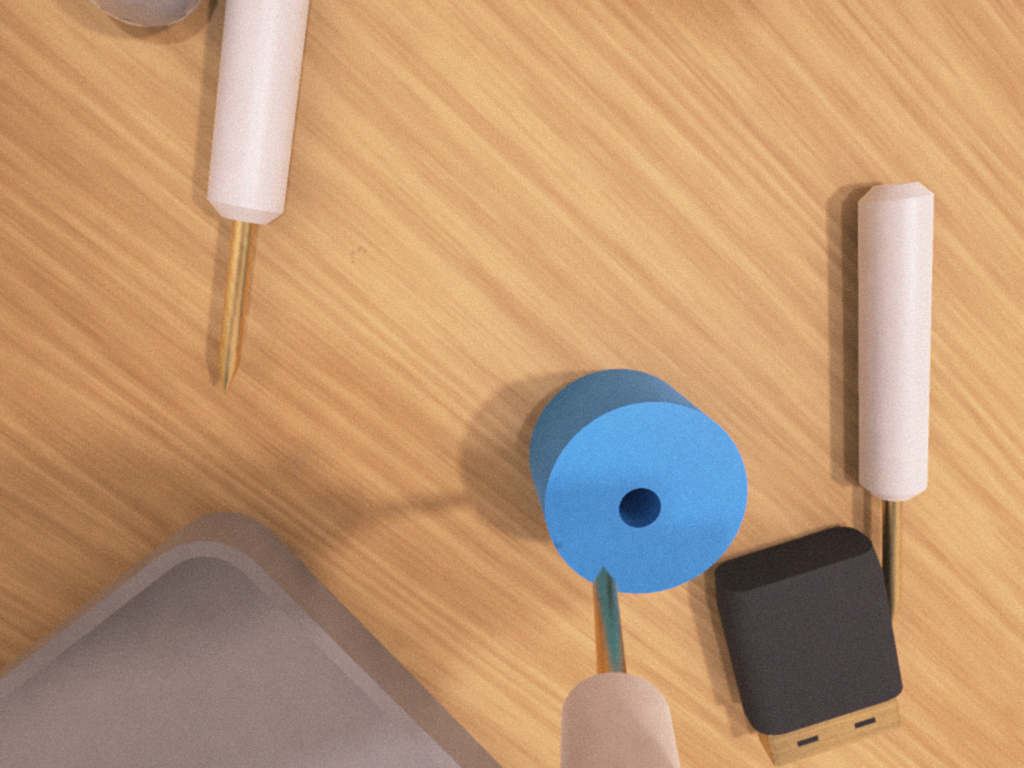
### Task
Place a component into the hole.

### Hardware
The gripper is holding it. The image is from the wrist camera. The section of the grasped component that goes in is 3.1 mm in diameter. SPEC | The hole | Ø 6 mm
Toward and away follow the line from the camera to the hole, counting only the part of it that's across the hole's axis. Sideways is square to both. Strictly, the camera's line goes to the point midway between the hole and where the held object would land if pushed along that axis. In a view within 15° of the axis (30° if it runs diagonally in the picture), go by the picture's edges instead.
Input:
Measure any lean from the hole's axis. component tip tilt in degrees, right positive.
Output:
9
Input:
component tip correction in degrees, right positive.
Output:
-9
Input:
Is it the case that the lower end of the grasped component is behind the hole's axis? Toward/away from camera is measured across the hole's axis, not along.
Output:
yes
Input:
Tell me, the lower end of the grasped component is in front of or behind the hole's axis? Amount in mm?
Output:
behind, 1 mm
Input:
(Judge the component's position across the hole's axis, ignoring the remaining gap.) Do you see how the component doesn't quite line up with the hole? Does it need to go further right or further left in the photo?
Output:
It needs to go further right.
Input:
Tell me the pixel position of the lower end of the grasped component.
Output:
(603, 568)
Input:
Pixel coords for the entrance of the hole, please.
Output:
(639, 508)
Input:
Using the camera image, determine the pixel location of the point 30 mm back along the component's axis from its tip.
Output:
(617, 739)
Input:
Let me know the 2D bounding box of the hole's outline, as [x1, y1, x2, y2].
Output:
[619, 488, 660, 527]
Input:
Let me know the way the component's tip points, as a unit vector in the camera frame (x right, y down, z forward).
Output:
[0.08, -0.25, 0.96]
